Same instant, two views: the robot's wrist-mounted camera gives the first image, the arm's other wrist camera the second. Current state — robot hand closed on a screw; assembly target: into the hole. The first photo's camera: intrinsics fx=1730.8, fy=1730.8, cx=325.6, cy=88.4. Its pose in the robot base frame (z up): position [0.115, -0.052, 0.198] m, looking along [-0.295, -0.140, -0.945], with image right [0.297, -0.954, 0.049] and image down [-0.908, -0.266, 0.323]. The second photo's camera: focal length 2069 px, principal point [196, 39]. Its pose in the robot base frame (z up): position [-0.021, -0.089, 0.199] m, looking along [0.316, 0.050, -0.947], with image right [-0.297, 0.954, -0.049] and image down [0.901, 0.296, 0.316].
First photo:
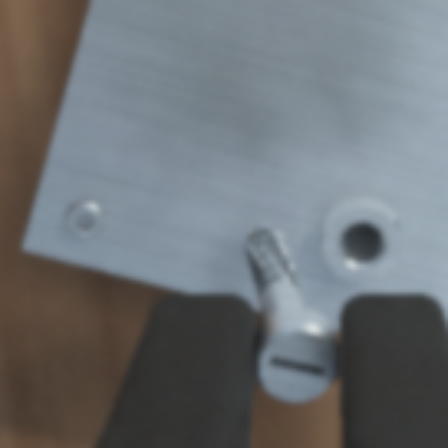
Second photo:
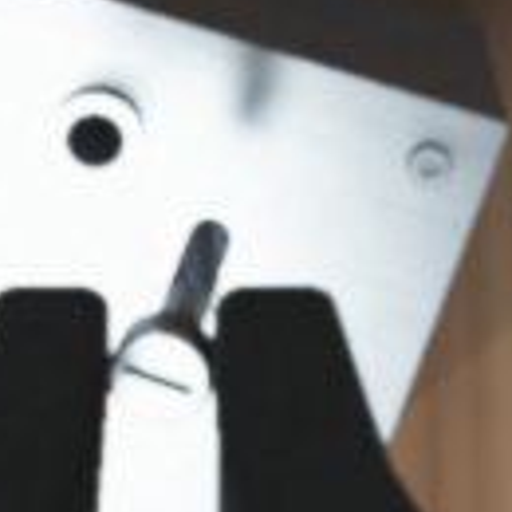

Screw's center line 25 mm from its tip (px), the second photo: [160, 374]
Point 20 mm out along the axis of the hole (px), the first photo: [376, 330]
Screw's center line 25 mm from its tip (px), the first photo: [297, 361]
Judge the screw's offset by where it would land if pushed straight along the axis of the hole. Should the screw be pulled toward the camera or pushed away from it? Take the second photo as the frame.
pulled
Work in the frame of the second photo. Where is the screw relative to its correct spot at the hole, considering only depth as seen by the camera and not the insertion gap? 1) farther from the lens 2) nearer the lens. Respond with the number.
1
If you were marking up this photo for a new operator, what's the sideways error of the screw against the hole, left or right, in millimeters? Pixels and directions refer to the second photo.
Right, 11.1 mm
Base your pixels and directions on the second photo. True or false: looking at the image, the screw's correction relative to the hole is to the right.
False
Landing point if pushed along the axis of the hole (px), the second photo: [215, 193]
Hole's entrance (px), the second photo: [95, 141]
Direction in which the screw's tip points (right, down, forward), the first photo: [-0.15, -0.33, 0.93]
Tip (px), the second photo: [210, 237]
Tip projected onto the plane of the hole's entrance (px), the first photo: [262, 205]
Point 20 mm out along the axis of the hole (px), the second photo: [70, 233]
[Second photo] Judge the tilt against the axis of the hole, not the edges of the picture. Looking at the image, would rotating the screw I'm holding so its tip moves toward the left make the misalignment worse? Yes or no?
No
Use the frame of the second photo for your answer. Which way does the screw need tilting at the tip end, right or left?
Left
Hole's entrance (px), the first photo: [362, 244]
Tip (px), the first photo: [264, 242]
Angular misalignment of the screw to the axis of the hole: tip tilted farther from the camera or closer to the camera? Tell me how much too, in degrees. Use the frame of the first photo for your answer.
Closer, 0.9°
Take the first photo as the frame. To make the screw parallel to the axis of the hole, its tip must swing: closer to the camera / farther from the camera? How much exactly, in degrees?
Farther, 0.9°
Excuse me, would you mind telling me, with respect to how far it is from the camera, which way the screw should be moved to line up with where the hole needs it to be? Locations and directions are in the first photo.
Farther from the camera
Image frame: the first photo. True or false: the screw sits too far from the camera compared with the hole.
False
